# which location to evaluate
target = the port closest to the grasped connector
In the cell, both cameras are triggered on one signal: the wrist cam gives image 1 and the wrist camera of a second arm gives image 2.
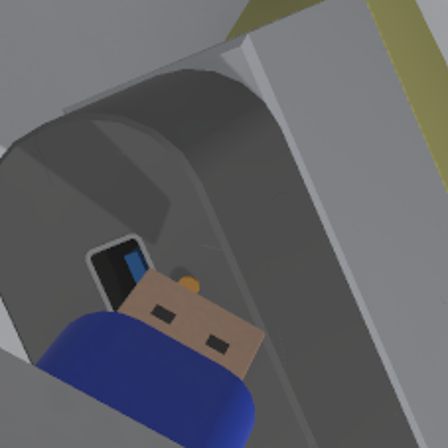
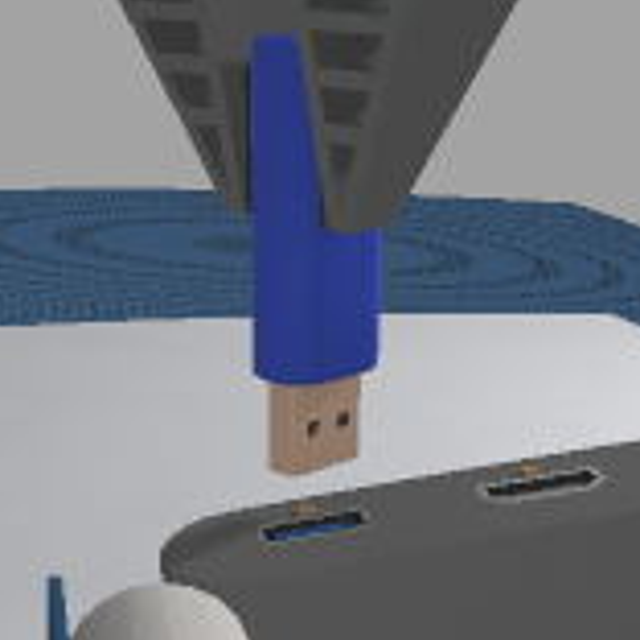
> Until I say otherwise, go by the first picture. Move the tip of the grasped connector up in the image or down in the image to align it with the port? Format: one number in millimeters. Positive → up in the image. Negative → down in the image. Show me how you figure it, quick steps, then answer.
Leading end at (196, 318), port at (138, 305)
Gap along the axis ≈ 5.2 mm
Pushed straight in, it lands at (216, 298)
Its miss has a component of 7.6 px up in the image
Scale that way ≈ 10.25 px/mm
Offset = 7.6 / 10.25 = 0.7 mm
Answer: -0.7
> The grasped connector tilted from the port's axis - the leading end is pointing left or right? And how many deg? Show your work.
Leading end at (196, 318)
10 mm back along its center line: (161, 375)
If it were straight, that would be at (153, 360)
The difference has a component of 7.2 px right
At about 11.9 px/mm, that's 7.2 / 11.9 = 0.6 mm
Its tail end leans asin(0.6 / 10) = 3° that way, so its leading end points left
Answer: 3° left
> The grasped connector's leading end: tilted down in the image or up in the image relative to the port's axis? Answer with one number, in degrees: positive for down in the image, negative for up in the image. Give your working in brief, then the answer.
Leading end at (196, 318)
10 mm back along its center line: (161, 375)
If it were straight, that would be at (153, 360)
The difference has a component of 14.9 px down in the image
At about 11.64 px/mm, that's 14.9 / 11.64 = 1.3 mm
Its tail end leans asin(1.3 / 10) = 7° that way, so its leading end points up in the image
Answer: -7
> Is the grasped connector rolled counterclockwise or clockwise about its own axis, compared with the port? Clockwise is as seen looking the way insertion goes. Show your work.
Across its leading end, its midline runs from (138, 285) to (254, 350)
Matched to the port, that would run from (166, 261) to (226, 373)
So it's rolled about 34° counterclockwise
Answer: counterclockwise
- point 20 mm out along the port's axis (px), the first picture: (37, 392)
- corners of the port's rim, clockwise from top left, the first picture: (88, 255), (135, 236), (188, 355), (141, 373)
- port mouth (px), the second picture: (314, 526)
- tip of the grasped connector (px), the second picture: (313, 463)
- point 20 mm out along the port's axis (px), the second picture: (294, 369)
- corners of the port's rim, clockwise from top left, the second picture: (260, 528), (358, 510), (368, 525), (268, 543)
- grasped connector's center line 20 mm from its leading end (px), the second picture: (316, 305)
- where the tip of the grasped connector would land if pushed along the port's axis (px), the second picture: (318, 502)
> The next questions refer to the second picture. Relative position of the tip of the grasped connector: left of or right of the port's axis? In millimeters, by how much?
0.8 mm right
